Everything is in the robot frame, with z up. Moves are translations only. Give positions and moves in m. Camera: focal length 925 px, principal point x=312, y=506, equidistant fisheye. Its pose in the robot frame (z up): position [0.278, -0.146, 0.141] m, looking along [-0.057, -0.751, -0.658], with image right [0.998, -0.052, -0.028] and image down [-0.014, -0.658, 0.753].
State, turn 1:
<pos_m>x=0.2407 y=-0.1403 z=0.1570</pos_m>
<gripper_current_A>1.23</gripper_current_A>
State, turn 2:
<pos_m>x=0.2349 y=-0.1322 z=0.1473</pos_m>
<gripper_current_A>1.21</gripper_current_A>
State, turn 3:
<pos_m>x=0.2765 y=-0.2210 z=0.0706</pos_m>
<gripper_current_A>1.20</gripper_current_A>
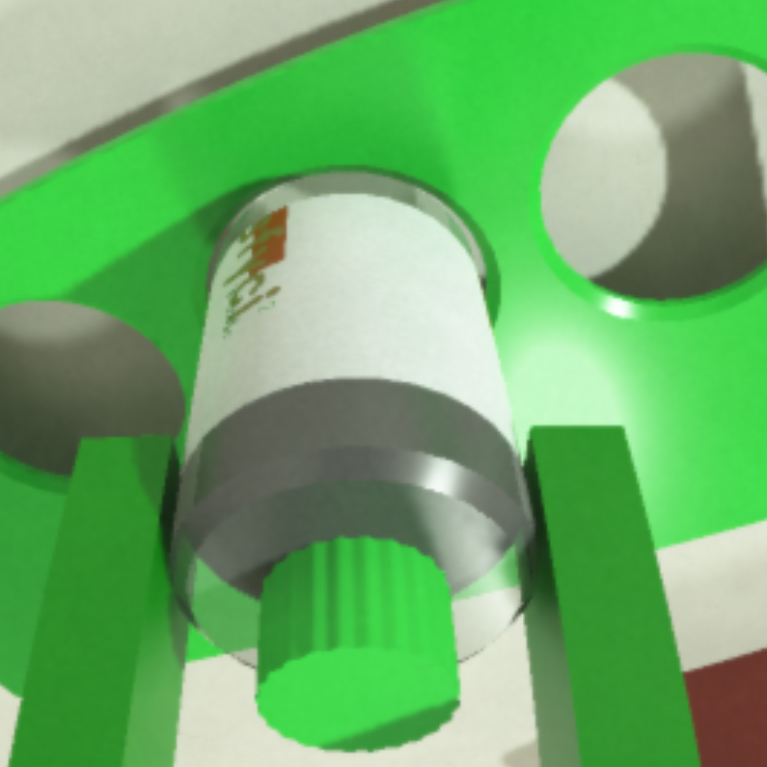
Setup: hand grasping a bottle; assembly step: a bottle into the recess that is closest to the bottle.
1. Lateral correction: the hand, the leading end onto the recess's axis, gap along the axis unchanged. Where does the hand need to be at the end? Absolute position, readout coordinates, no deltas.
x=0.2764 y=-0.2294 z=0.0706
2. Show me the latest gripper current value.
1.20 A
